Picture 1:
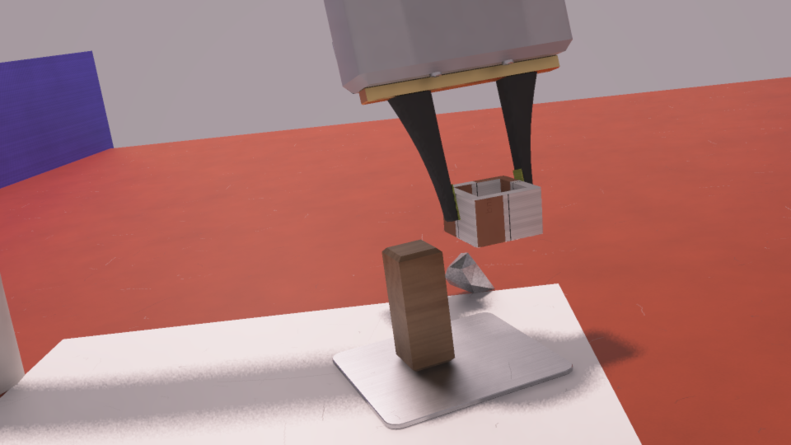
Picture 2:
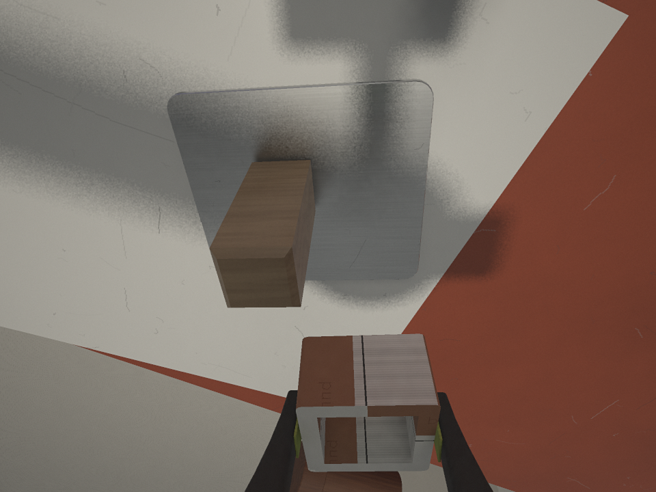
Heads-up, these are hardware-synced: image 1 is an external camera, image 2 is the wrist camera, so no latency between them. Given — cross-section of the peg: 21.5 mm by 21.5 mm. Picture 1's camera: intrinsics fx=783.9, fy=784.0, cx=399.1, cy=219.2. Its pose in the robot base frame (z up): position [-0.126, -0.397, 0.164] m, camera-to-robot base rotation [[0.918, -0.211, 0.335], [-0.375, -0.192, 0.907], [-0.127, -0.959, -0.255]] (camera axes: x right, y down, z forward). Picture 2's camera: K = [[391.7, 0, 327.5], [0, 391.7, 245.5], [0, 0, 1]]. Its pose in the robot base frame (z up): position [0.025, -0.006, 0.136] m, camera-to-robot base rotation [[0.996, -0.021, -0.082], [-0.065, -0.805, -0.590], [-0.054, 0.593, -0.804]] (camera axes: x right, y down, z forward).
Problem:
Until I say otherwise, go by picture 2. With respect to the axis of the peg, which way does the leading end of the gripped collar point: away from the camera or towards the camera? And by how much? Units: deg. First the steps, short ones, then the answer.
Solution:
Leading end at [363, 371]
20 mm back along its center line: [367, 440]
If it were straight, that would be at [365, 440]
The difference has a component of 0.5 px away from the camera
At about 2.12 px/mm, that's 0.5 / 2.12 = 0.2 mm
Its back end leans asin(0.2 / 20) = 1° that way, so its leading end points towards the camera
So: 1° towards
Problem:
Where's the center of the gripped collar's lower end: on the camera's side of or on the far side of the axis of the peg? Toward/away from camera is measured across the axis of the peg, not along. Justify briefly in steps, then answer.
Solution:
Picture 2: leading end at [363, 371], peg at [256, 284]
Picture 1: leading end at [492, 232], peg at [411, 247]
Let g be the gap along the axis, d the offset away from picture 2's camera, and s the offset to the right in picture 2
s ≈ 32.4 mm
In picture 2 it looks 15.9 mm out along the axis: 0.69 g + 0.7 d - 0.16 s = 15.9
In picture 1 it looks 2.1 mm out along the axis: 0.96 g - 0.29 d + 0.06 s = 2.1
Solving: g = 7.1 mm, d = 23.1 mm
So: Far side
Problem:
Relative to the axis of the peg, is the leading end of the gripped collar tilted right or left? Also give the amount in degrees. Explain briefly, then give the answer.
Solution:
Leading end at [363, 371]
20 mm back along its center line: [367, 440]
If it were straight, that would be at [365, 440]
The difference has a component of 2.7 px right
At about 4.02 px/mm, that's 2.7 / 4.02 = 0.7 mm
Its back end leans asin(0.7 / 20) = 2° that way, so its leading end points left
So: 2° left
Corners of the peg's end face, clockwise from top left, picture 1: [386, 247], [420, 239], [436, 247], [400, 256]
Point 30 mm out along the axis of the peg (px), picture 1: [402, 184]
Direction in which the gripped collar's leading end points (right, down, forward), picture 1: [0.09, 0.96, 0.26]
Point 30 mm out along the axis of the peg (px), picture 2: [226, 382]
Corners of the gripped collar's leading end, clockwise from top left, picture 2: [301, 336], [425, 332], [416, 401], [312, 403]
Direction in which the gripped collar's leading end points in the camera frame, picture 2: [0.02, -0.60, 0.80]
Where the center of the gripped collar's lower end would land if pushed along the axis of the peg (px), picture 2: [363, 351]
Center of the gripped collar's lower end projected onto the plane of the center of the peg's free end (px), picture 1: [494, 247]
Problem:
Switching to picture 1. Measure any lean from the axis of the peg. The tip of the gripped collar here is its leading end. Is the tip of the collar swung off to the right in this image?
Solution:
No.
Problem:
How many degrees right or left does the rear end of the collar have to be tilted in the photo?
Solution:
2° left.
